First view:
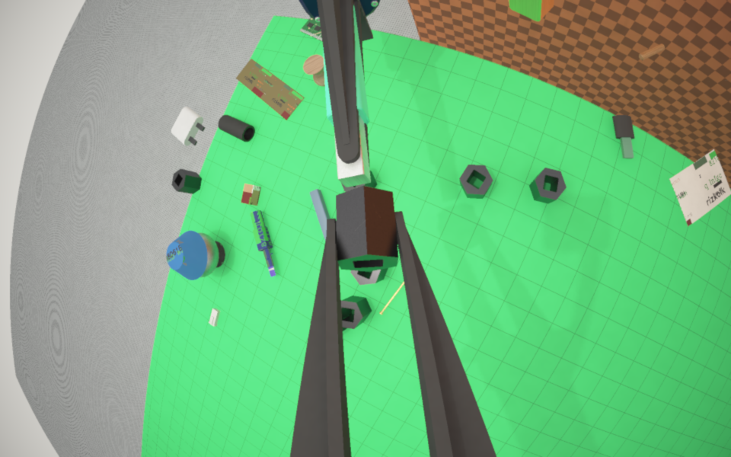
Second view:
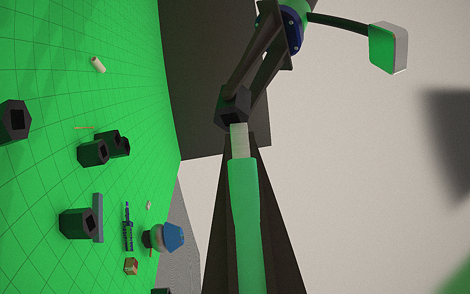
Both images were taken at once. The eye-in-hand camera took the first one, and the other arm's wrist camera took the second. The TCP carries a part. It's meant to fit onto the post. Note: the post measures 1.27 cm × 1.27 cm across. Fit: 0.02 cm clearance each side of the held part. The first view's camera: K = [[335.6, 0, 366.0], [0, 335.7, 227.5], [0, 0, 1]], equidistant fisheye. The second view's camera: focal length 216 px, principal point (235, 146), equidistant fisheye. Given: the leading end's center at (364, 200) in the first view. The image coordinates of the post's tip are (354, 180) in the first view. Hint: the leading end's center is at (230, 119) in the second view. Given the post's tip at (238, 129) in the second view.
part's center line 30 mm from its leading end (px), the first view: (368, 261)
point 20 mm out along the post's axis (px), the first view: (359, 222)
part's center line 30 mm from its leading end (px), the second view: (234, 96)
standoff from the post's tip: 8.4 mm
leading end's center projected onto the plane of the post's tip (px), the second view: (231, 127)
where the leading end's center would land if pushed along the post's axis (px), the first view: (363, 183)
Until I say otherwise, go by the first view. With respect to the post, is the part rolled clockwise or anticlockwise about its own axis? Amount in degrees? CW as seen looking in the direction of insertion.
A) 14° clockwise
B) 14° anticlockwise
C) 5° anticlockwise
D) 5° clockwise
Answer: A
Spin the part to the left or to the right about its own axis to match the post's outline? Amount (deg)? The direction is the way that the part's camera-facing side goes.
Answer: left, 14°
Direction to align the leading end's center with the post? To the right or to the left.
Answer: left
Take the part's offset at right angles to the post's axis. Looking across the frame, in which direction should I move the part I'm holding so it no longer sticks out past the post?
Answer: To the left.
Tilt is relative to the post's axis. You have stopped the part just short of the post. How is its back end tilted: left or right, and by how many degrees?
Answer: Left, 3°
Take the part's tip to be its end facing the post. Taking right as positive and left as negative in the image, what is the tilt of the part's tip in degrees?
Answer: 3°
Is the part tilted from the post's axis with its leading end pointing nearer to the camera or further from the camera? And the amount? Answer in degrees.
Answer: further, 8°
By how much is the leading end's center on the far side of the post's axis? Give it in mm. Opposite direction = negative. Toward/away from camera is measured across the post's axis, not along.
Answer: 4.7
